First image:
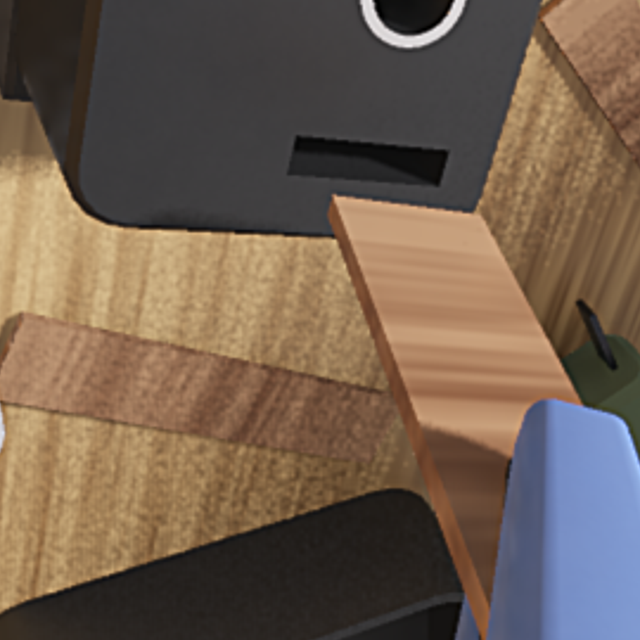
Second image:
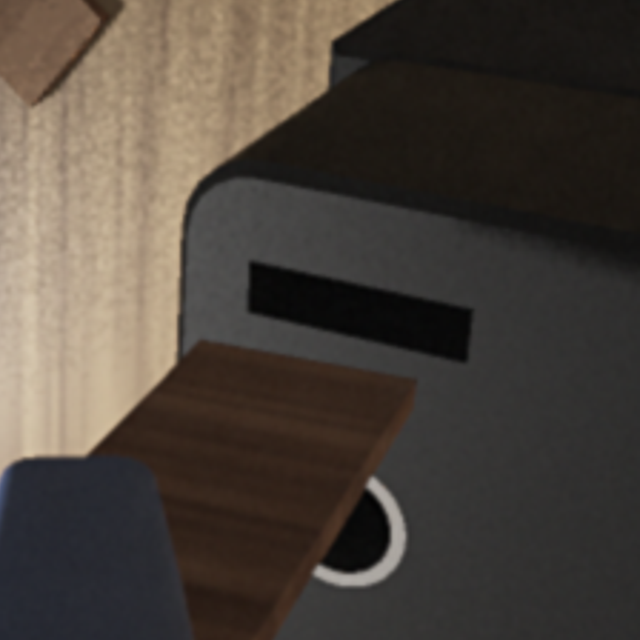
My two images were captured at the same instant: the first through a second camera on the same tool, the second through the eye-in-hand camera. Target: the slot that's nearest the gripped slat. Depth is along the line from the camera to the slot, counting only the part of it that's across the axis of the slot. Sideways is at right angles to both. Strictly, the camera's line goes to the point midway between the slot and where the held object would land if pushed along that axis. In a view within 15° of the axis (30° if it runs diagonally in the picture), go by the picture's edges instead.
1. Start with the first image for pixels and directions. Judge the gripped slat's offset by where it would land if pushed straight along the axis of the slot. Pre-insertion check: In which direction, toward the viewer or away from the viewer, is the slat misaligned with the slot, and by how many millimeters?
Toward the viewer, 0.6 mm
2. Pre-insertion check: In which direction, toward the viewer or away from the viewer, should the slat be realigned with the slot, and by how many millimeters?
Away from the viewer, 0.6 mm
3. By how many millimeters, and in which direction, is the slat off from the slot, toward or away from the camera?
0.6 mm toward the camera
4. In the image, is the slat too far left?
Yes
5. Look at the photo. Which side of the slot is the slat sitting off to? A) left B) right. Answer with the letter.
A
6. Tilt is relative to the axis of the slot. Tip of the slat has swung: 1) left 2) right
2
